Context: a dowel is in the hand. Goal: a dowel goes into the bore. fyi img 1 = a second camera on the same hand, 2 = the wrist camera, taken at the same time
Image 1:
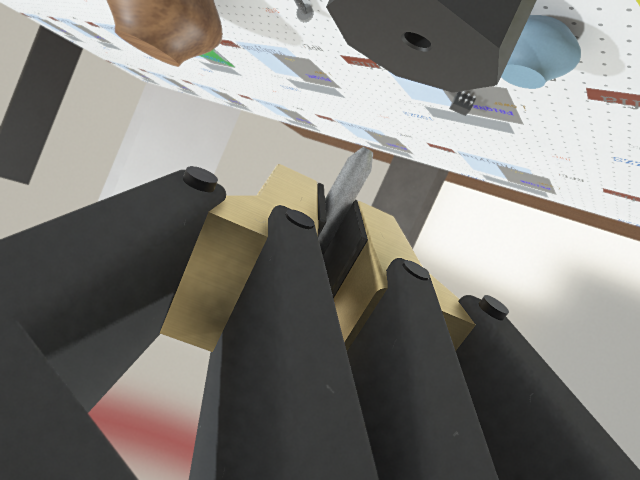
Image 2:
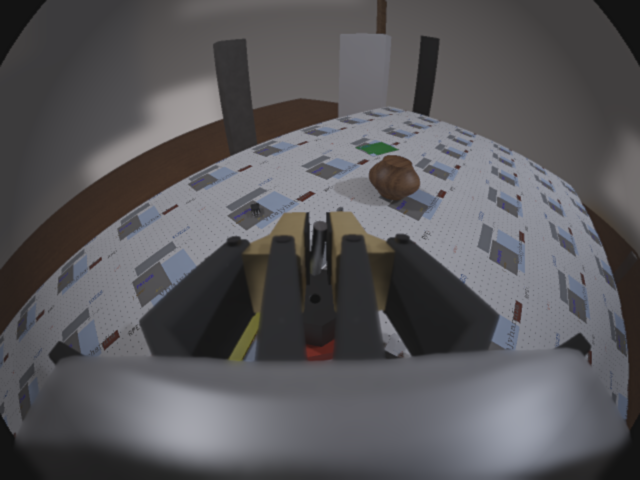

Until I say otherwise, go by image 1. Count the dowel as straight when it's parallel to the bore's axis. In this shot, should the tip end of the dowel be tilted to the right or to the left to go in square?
It should be tilted to the left.

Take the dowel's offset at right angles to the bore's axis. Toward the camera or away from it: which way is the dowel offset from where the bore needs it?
Toward

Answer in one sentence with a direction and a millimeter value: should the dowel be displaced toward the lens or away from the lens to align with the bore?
It should be displaced 2 mm away from the lens.
